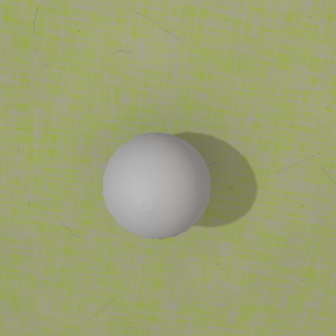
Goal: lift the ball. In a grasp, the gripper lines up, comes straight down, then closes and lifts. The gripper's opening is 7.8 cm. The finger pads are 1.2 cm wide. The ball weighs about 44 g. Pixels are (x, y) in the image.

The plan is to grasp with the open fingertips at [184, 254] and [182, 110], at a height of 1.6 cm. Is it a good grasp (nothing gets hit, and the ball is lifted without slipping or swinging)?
Yes.
